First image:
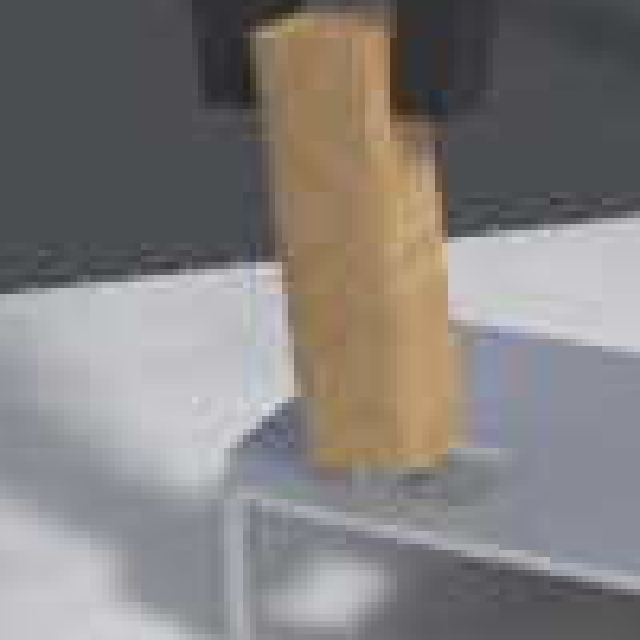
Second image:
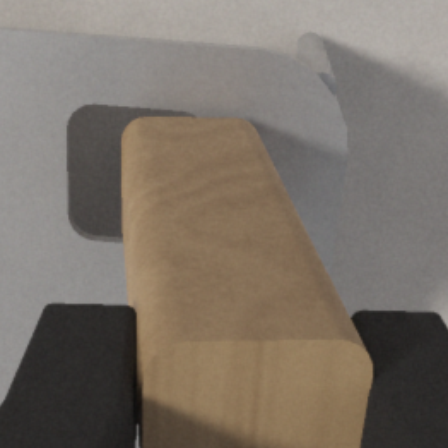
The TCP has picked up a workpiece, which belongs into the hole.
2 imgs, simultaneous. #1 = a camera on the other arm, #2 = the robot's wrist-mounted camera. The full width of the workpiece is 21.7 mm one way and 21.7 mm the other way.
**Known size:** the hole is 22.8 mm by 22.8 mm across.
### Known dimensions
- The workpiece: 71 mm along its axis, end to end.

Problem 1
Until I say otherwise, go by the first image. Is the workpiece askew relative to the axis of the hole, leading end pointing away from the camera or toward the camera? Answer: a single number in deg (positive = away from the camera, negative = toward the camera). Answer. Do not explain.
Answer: -3.5
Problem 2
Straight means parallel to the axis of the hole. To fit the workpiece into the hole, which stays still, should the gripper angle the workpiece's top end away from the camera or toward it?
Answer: Angle the top end 3.5 degrees toward the camera.
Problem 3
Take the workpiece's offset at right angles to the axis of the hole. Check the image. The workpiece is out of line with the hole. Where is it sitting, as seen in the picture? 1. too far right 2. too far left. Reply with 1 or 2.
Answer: 2
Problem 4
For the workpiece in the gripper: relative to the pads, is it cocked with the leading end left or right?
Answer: right
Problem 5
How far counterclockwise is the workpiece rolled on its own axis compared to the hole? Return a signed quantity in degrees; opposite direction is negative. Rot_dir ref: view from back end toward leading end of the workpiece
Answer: 1.5
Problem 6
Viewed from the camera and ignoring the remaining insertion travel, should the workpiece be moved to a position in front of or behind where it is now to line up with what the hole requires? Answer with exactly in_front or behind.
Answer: in_front
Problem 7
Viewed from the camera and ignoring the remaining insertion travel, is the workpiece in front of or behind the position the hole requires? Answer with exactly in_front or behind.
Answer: behind
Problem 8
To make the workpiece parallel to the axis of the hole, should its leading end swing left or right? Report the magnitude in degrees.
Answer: 7.5° left
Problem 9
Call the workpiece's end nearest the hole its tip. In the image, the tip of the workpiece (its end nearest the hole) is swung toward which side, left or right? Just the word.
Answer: right
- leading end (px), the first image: (385, 444)
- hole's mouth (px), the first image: (435, 468)
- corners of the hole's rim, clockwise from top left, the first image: (343, 482), (400, 428), (525, 454), (473, 510)
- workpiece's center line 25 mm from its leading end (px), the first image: (367, 300)
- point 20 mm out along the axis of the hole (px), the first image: (438, 355)
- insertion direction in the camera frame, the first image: [-0.05, 0.95, 0.31]
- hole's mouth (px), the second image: (136, 178)
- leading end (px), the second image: (189, 185)
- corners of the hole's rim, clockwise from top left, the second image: (65, 101), (210, 113), (201, 249), (68, 238)
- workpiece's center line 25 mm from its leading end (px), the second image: (205, 248)
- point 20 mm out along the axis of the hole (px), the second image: (122, 224)
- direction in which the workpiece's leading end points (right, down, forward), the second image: [-0.10, -0.56, 0.82]
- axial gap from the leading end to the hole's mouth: 2.7 mm
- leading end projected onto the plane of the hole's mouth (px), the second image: (190, 180)
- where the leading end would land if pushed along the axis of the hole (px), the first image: (385, 458)
